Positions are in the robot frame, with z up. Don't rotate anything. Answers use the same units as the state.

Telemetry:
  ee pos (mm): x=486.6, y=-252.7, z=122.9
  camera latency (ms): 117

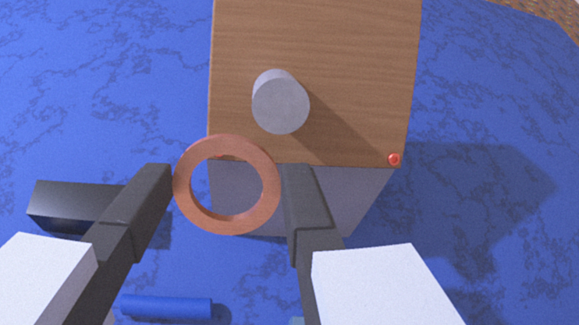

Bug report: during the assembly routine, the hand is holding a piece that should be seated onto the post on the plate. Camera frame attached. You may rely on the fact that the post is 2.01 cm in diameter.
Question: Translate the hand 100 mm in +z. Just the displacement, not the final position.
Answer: x=0.0, y=0.0, z=100.0
